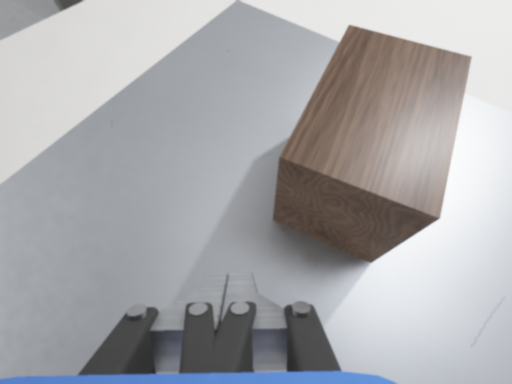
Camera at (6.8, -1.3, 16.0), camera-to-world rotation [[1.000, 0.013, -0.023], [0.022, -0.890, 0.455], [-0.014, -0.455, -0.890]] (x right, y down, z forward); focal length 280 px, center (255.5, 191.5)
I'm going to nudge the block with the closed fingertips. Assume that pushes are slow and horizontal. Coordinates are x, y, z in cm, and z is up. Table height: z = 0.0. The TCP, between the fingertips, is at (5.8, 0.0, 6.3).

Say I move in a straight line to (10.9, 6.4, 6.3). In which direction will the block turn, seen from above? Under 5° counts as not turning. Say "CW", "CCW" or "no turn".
no turn

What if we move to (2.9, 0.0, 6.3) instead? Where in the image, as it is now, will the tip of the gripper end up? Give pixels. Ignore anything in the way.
(142, 287)

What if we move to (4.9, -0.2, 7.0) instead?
(199, 293)

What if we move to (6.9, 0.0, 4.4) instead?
(263, 296)

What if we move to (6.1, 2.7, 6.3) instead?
(243, 213)
